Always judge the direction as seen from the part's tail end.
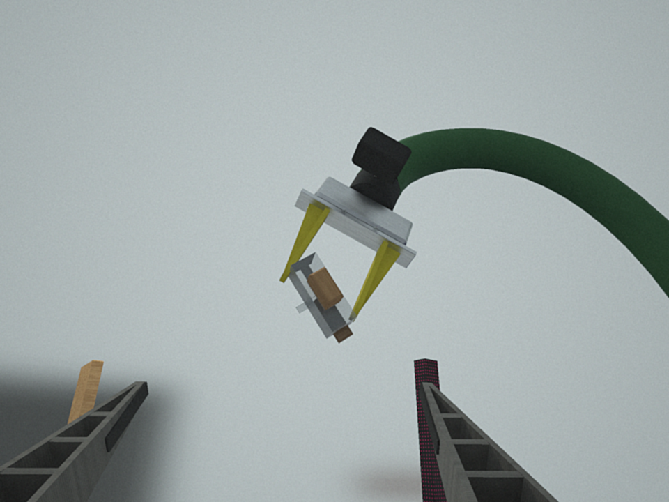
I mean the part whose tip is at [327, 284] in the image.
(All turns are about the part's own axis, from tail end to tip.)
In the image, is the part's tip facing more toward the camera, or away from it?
toward
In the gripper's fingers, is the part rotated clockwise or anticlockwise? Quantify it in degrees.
30 degrees anticlockwise
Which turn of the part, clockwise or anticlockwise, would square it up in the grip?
clockwise
